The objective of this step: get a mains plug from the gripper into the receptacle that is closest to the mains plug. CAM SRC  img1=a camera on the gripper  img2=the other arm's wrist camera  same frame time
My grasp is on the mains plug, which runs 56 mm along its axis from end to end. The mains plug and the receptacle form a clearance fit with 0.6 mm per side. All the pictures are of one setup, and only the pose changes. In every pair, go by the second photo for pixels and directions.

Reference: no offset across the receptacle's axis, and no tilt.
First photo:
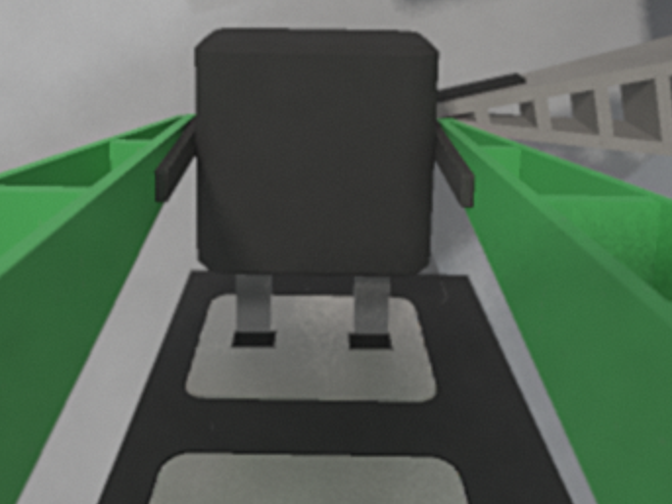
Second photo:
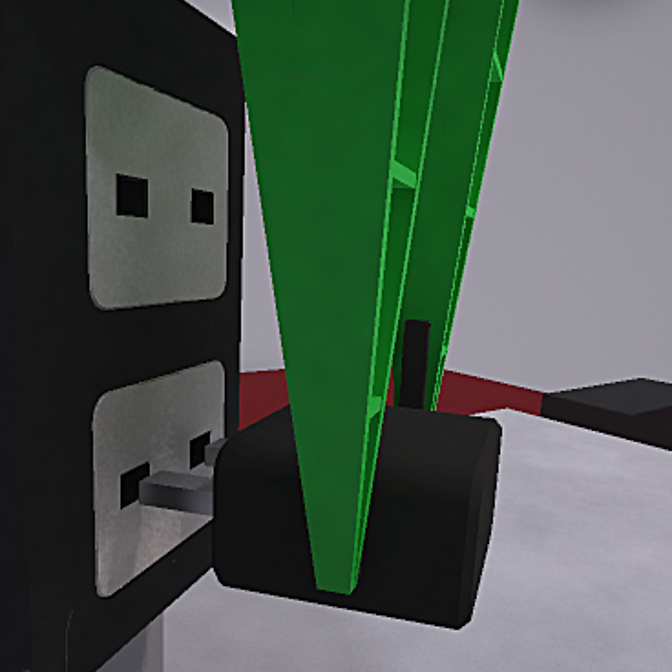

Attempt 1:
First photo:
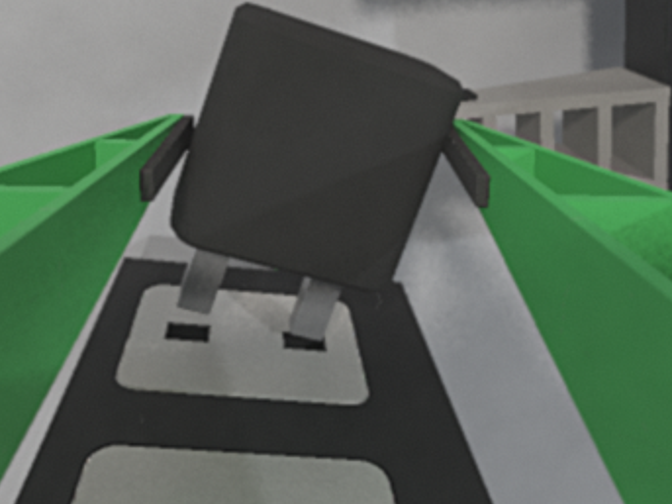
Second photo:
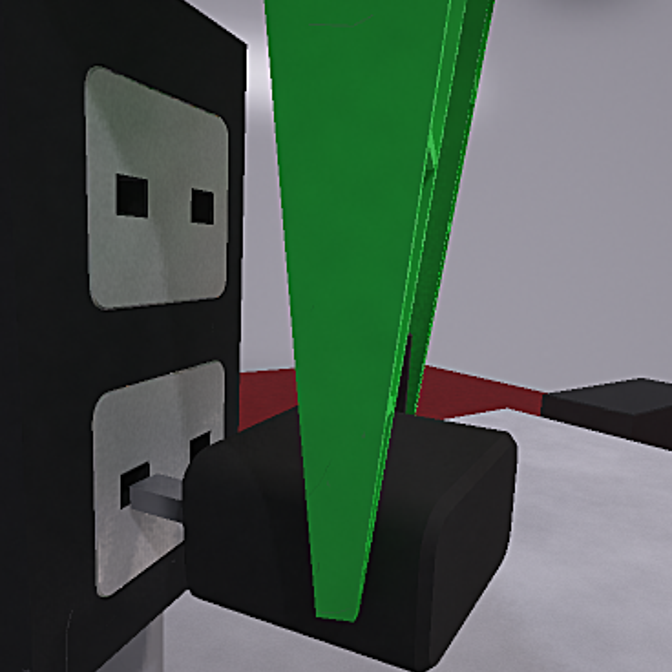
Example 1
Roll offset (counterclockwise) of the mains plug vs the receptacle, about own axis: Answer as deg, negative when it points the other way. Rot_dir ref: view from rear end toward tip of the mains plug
+4
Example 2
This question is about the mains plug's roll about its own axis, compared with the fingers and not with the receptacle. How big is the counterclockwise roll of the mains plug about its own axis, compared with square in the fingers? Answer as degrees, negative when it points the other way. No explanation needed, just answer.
+9
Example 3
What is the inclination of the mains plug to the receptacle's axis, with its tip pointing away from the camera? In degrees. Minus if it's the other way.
+11
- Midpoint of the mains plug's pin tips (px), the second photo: [186, 468]
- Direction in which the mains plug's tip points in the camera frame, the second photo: [-0.90, -0.15, 0.40]

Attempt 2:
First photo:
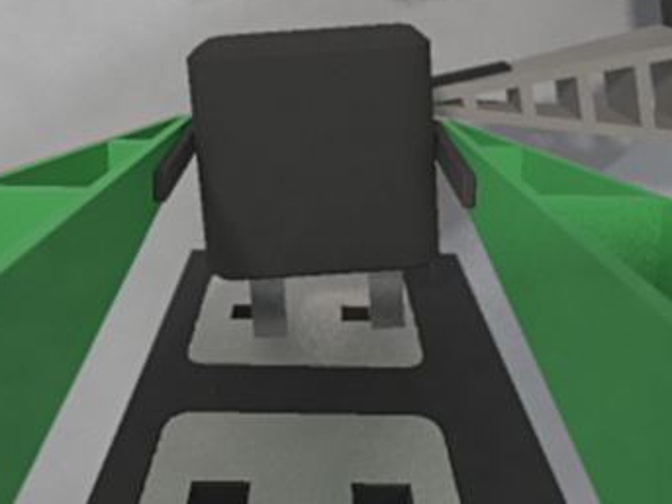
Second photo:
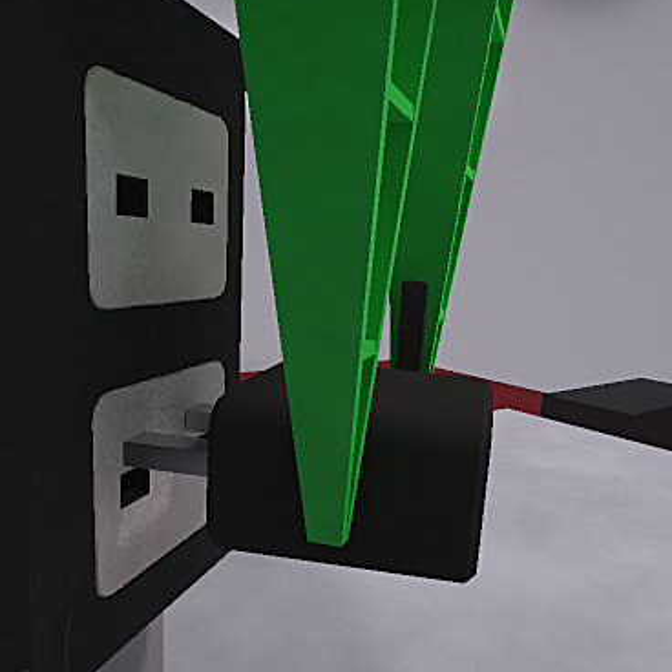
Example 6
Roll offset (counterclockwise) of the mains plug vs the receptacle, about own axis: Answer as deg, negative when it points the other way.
0
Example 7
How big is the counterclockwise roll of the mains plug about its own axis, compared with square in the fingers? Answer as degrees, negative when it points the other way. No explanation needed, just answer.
0
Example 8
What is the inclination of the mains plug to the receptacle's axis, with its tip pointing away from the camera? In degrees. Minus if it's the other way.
-5
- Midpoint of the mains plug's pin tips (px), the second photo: [163, 430]
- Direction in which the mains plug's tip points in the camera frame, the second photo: [-0.99, -0.11, 0.13]

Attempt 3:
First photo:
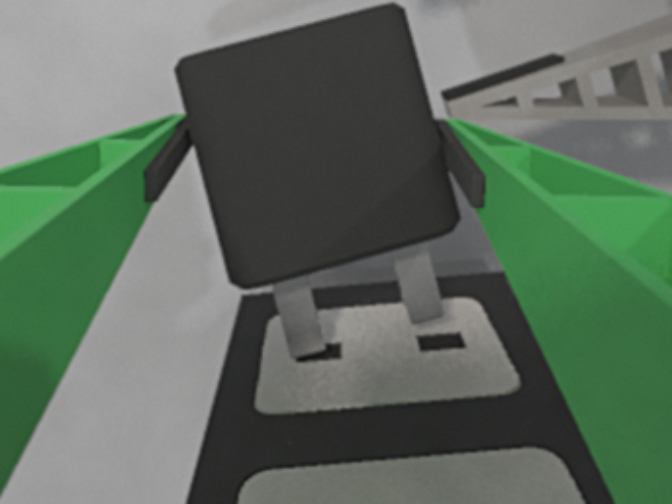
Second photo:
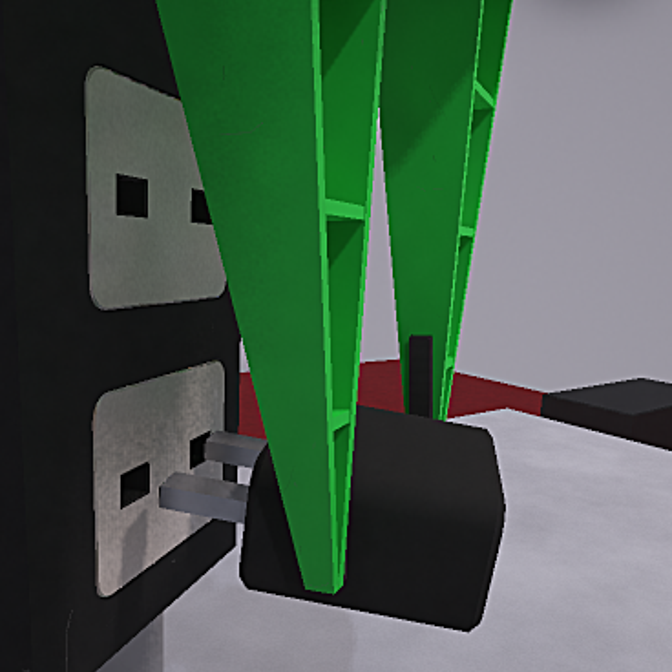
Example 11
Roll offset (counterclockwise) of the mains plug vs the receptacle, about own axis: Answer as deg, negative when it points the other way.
+4
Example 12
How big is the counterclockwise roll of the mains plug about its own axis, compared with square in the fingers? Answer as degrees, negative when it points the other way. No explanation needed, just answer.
+2
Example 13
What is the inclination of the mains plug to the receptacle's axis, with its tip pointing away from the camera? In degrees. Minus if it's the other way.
-11
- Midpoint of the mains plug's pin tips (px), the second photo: [188, 464]
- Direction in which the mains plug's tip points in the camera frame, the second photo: [-0.98, -0.18, 0.03]
